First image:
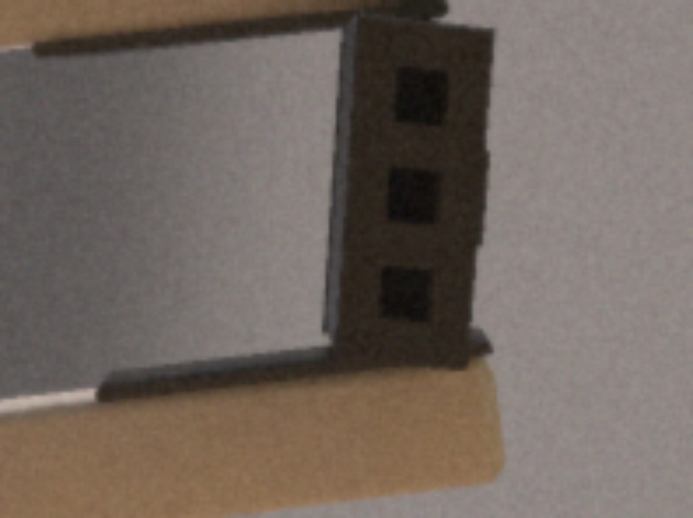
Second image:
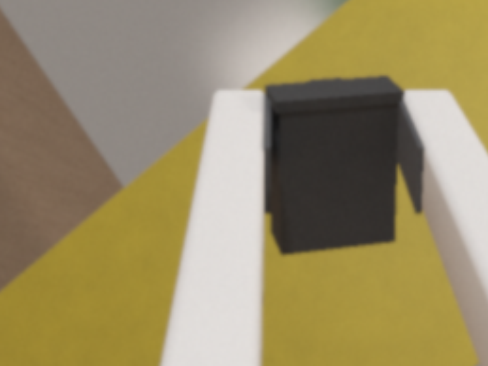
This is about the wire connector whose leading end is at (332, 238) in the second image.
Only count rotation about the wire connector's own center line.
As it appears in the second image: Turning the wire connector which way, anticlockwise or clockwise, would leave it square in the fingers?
Clockwise
